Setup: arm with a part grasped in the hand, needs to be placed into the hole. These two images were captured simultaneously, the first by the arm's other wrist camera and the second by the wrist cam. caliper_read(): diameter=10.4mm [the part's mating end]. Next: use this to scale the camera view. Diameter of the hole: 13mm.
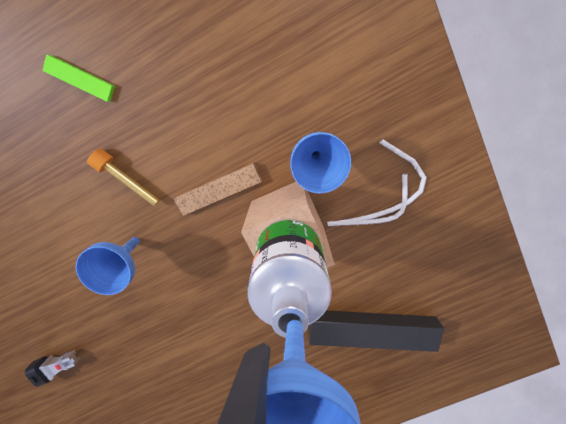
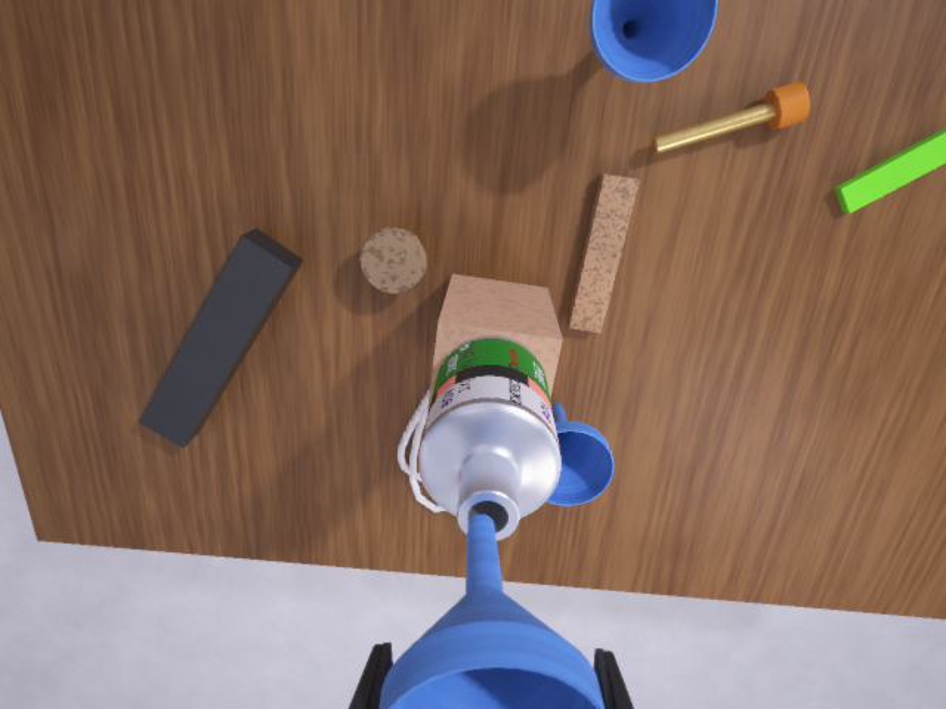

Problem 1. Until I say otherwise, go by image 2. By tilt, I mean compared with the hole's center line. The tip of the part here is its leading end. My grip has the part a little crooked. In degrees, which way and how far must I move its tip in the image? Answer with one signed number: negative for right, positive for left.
-4°
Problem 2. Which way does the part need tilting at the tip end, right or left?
Right
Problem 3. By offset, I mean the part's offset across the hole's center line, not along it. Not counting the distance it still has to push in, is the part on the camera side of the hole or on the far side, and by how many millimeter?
On the far side, 1.7 mm.
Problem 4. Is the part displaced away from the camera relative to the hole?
Yes
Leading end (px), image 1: (294, 326)
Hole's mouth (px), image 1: (290, 323)
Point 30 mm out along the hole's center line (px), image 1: (290, 365)
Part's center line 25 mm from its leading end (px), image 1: (294, 359)
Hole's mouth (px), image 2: (487, 517)
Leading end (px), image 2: (480, 525)
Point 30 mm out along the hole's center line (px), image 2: (486, 590)
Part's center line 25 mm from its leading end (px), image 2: (484, 585)
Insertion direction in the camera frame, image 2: [0.04, -0.38, 0.92]
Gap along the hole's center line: 1.7 mm
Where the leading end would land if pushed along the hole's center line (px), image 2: (481, 521)
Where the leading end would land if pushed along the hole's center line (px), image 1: (294, 324)
